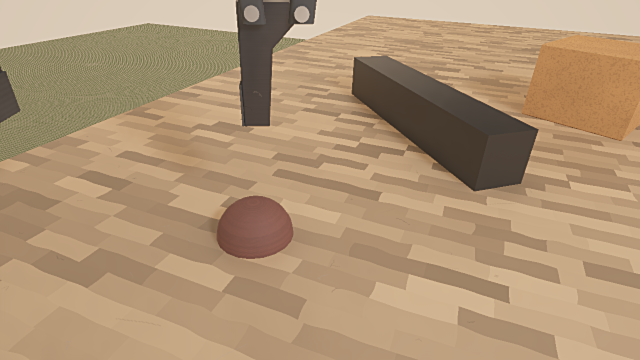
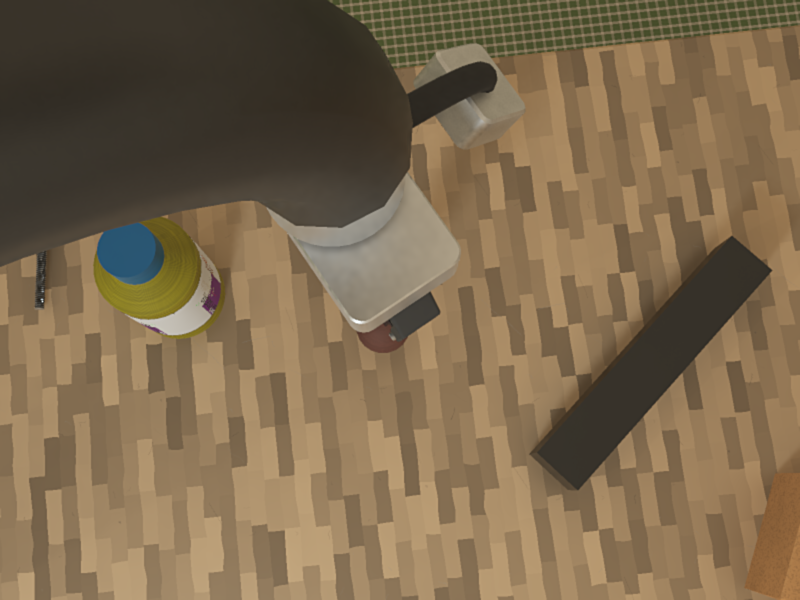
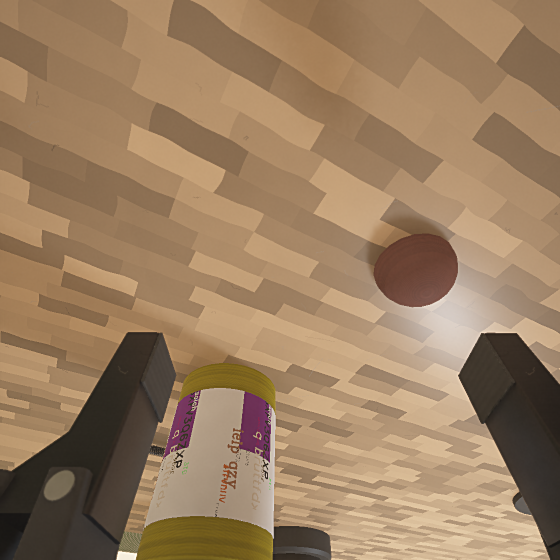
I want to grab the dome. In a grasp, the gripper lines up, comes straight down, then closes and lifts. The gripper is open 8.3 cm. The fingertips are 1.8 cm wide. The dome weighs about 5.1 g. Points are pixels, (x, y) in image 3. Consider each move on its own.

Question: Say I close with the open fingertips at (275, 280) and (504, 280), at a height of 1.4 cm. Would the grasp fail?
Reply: Yes.

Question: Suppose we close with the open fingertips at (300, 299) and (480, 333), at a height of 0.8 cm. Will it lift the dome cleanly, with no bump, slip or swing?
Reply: No
